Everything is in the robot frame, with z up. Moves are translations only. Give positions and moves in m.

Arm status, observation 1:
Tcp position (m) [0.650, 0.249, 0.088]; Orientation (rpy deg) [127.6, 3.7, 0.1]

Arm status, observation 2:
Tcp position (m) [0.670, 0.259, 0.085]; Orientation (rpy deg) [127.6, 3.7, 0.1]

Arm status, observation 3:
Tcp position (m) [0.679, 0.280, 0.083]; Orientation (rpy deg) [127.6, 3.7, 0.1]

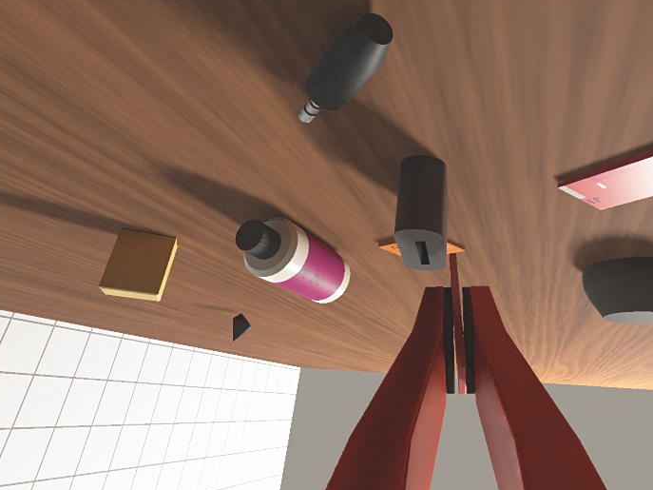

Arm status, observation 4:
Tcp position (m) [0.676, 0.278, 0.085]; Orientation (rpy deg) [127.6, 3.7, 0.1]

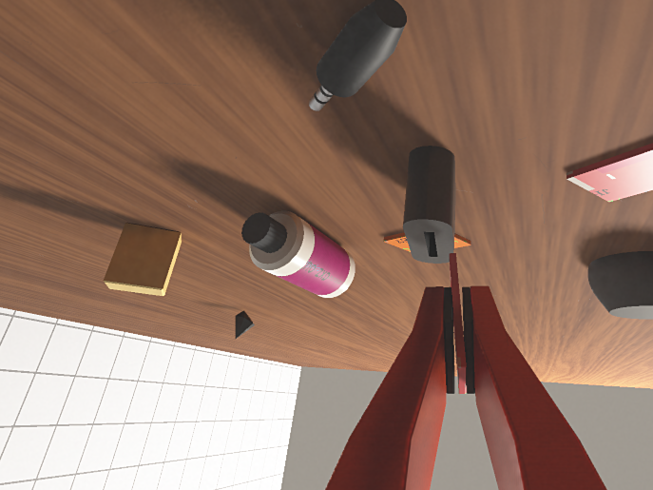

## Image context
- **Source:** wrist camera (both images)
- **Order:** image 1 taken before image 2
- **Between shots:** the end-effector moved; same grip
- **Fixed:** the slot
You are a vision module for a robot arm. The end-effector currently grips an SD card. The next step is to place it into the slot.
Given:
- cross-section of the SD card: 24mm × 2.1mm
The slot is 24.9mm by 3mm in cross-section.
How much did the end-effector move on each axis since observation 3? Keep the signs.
[-0.003, -0.002, 0.002]

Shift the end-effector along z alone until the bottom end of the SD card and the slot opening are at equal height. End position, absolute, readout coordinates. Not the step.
[0.676, 0.278, 0.078]

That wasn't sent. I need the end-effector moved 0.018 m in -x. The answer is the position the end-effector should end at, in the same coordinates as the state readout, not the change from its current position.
[0.658, 0.278, 0.085]
